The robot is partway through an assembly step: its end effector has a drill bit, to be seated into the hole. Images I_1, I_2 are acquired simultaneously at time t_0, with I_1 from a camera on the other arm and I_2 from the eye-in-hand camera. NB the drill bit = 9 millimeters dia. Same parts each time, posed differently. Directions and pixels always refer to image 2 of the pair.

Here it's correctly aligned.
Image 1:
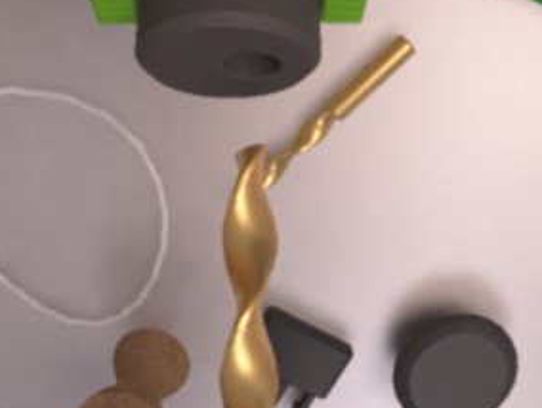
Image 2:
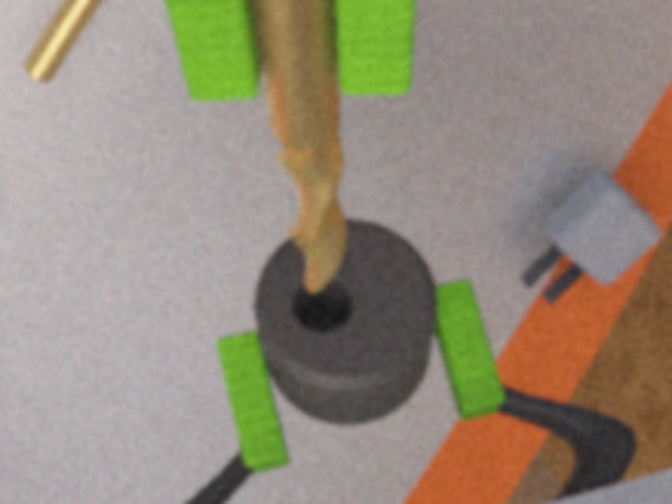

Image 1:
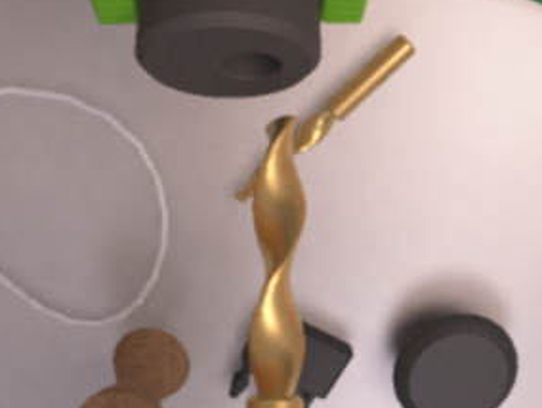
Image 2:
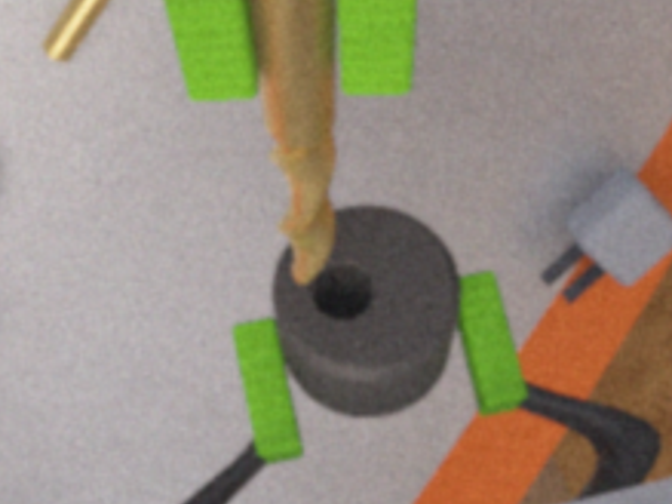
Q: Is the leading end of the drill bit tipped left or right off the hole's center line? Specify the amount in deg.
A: 1 degree left

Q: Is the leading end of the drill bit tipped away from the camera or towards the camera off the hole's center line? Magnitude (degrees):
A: 2 degrees away
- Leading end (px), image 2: (307, 259)

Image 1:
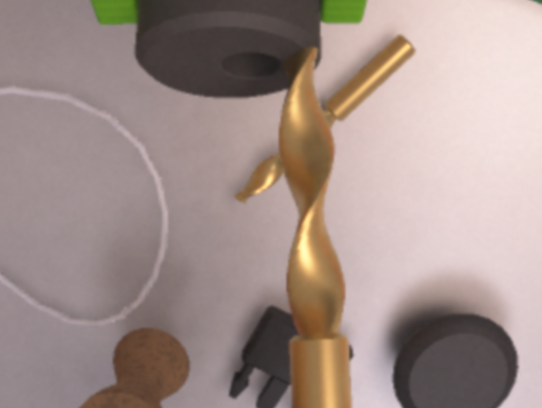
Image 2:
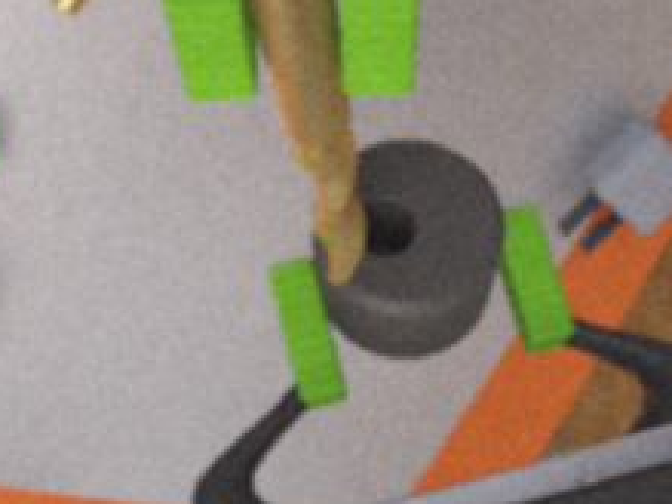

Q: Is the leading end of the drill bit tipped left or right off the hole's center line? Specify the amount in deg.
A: 3 degrees right

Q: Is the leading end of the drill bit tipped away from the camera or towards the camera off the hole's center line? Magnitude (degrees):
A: 0 degrees
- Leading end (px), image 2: (342, 259)

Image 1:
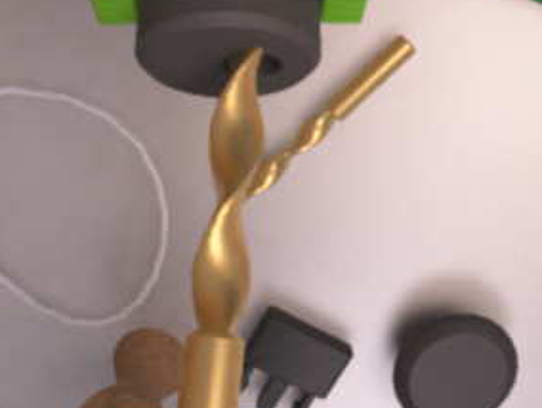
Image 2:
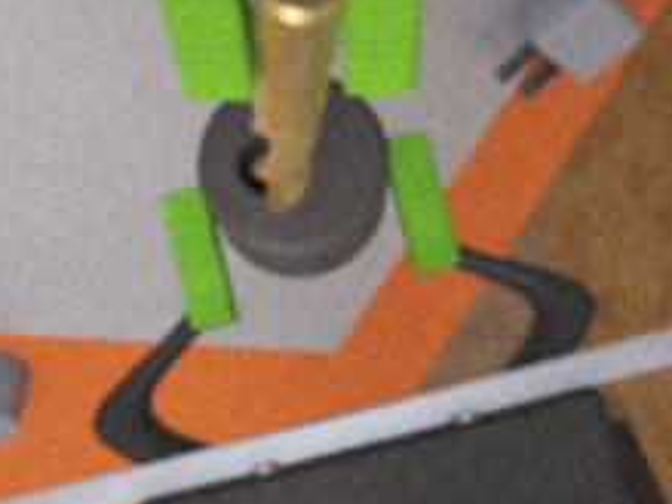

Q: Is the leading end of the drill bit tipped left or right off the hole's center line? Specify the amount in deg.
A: 5 degrees left
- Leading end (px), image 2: (279, 188)
